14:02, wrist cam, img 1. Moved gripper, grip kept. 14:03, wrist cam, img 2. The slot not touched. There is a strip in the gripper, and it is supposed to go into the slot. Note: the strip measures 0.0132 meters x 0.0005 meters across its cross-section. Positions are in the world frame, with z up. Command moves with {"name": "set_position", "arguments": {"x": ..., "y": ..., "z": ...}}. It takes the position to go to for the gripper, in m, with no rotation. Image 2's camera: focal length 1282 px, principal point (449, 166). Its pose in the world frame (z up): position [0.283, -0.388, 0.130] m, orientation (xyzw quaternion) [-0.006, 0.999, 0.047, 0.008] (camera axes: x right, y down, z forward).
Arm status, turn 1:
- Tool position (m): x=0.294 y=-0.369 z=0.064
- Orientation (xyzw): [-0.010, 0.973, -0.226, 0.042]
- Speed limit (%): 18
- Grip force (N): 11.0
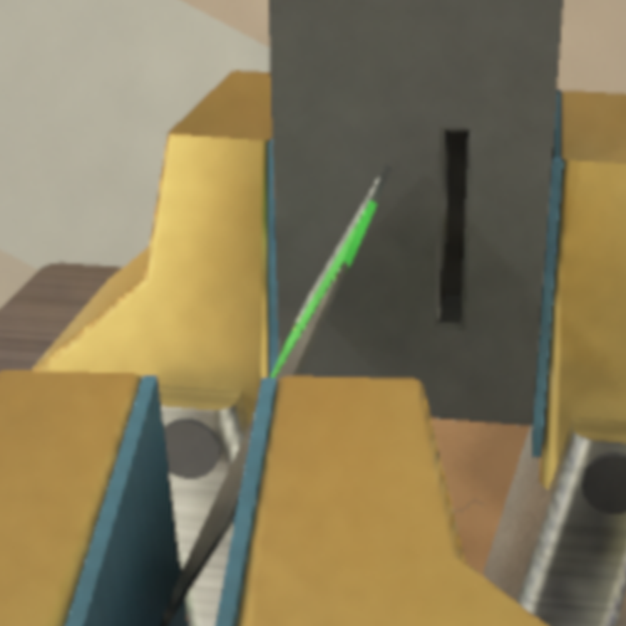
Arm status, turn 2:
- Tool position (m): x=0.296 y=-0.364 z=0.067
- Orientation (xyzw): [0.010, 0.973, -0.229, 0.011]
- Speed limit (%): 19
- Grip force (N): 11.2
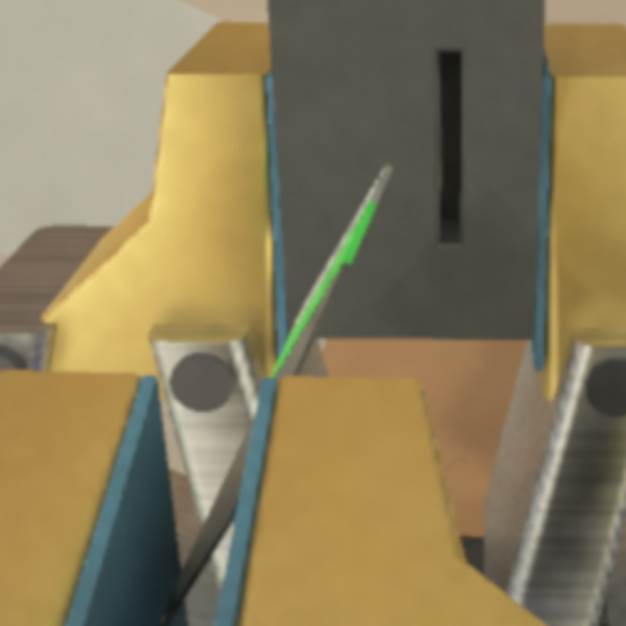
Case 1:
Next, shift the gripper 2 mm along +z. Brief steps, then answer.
Now at x=0.296 y=-0.364 z=0.067
Move by x=0.000 y=0.000 z=0.002
x: 0.296 + 0.000 = 0.296
y: -0.364 + 0.000 = -0.364
z: 0.067 + 0.002 = 0.069
So: {"name": "set_position", "arguments": {"x": 0.296, "y": -0.364, "z": 0.069}}
